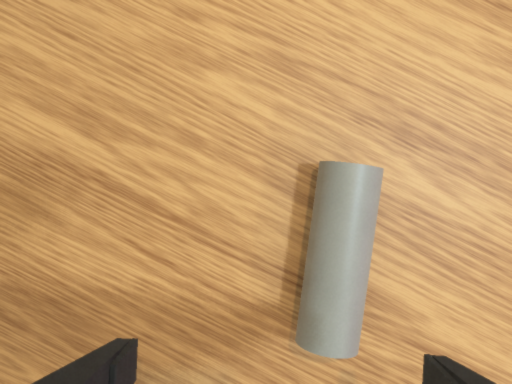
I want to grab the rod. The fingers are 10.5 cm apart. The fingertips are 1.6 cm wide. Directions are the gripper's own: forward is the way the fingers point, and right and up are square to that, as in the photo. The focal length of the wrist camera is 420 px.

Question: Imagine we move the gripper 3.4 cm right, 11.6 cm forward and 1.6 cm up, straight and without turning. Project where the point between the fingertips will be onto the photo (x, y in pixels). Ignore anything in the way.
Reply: [324, 267]

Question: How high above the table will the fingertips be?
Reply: -1.0 cm

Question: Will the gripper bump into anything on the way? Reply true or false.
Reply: true

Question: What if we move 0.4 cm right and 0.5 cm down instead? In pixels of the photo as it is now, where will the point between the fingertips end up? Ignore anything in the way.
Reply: [289, 381]
